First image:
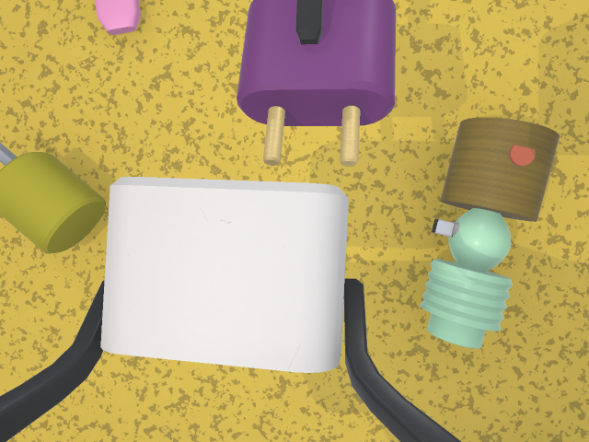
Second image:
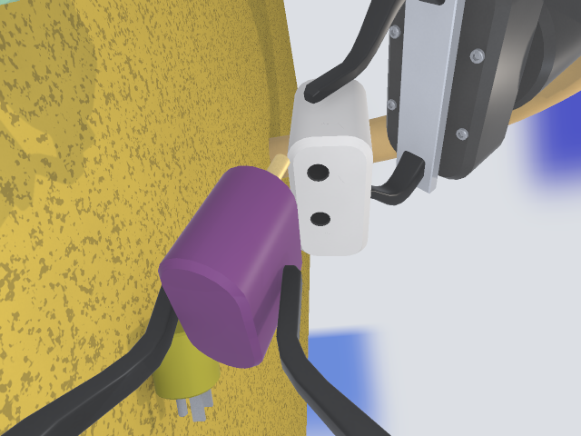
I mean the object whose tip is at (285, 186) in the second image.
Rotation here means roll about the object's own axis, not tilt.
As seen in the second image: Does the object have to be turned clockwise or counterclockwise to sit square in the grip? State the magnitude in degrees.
1° counterclockwise
